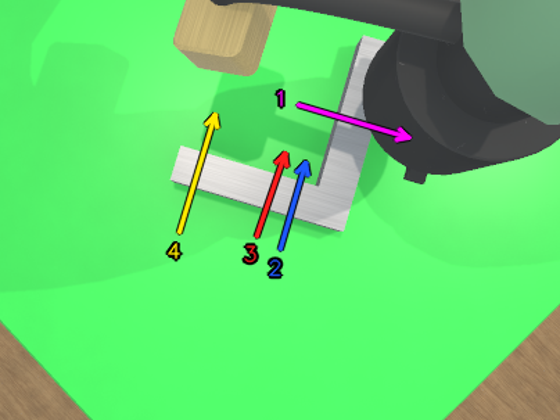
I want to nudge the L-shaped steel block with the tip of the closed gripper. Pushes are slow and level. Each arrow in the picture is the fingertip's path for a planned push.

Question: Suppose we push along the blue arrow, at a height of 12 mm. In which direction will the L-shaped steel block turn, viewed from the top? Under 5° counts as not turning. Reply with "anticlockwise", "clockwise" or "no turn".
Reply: no turn
